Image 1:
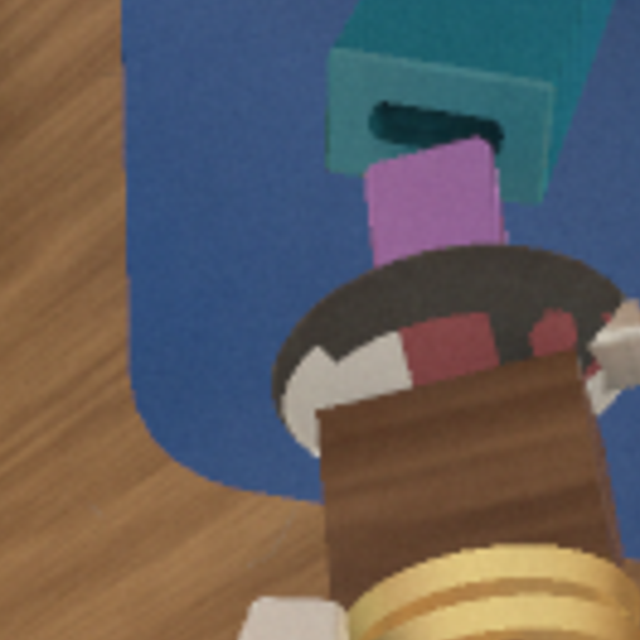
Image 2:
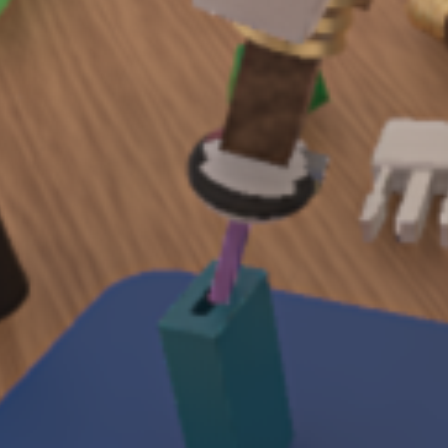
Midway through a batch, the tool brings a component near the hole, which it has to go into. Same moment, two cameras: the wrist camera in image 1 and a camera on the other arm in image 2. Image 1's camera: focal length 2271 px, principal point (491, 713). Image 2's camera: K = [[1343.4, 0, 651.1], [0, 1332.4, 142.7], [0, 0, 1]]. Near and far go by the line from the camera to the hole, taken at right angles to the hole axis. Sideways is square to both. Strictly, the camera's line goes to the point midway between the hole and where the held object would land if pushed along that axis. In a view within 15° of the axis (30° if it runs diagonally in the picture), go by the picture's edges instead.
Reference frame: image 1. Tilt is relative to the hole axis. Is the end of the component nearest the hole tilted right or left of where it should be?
left
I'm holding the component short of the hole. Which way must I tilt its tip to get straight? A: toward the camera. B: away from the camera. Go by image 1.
B
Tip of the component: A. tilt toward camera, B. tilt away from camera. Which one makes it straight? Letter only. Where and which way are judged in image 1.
B
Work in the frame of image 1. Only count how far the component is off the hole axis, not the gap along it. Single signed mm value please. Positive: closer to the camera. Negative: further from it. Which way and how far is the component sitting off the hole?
-1.7
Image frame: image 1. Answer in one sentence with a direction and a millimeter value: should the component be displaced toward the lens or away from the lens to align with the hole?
It should be displaced 1.7 mm toward the lens.
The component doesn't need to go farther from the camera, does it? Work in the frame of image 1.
No, it doesn't.
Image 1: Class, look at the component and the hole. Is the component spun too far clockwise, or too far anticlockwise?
anticlockwise
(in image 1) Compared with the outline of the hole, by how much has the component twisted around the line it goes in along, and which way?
Anticlockwise, 18°.
